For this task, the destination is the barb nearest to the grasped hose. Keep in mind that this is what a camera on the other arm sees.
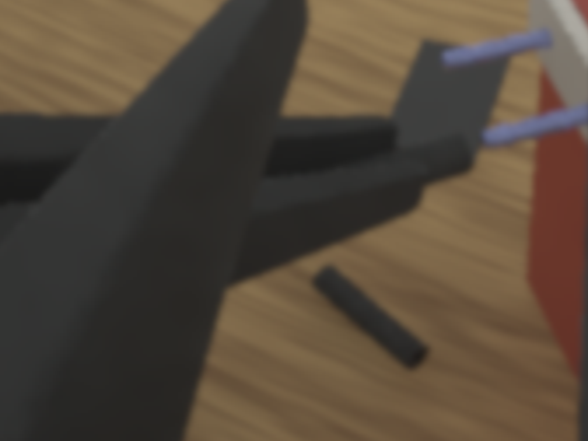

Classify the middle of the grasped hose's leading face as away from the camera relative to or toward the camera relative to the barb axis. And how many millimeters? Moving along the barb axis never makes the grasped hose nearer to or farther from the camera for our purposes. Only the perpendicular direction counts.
Hard to tell from this view: somewhere between 0 mm and 12 mm away. A closer look or another angle would help.

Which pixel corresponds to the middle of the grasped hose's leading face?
x=465, y=151

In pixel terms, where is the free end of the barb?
x=483, y=141

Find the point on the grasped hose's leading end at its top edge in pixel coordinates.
x=458, y=131

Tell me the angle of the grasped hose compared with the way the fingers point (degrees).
14°

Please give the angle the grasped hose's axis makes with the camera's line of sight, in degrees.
74°

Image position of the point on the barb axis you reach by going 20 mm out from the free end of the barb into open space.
x=383, y=166

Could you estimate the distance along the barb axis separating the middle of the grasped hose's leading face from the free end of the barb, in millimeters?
3 mm

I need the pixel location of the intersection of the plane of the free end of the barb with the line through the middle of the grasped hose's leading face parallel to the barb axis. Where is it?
x=479, y=148
